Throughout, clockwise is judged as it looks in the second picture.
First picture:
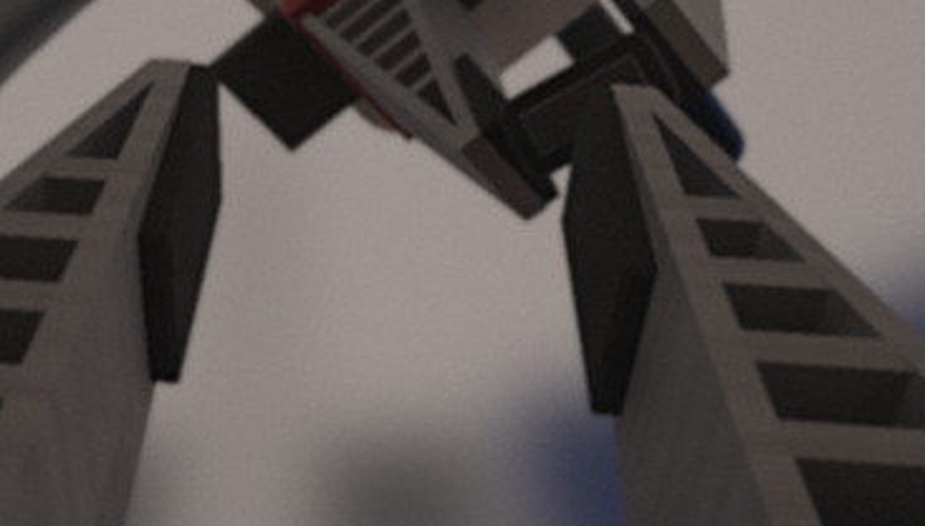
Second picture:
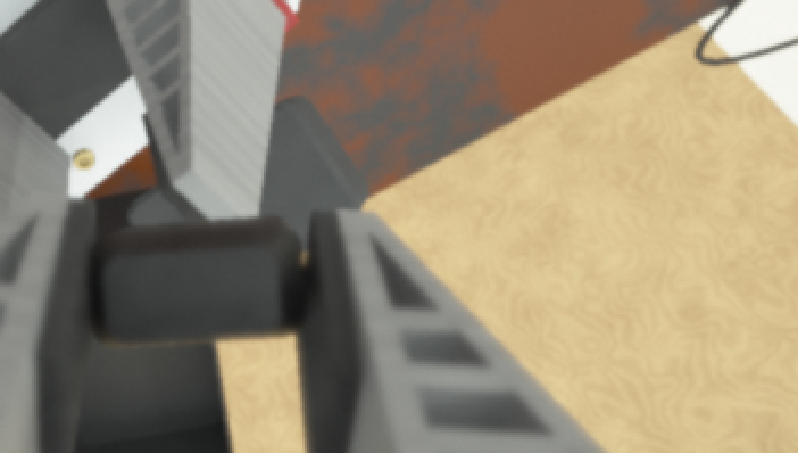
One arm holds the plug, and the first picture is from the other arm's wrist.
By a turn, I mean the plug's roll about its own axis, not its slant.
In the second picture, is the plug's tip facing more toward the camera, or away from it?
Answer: Away

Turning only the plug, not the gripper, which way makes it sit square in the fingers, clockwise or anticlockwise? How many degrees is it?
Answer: 8° clockwise

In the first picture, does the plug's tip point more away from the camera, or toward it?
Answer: Toward
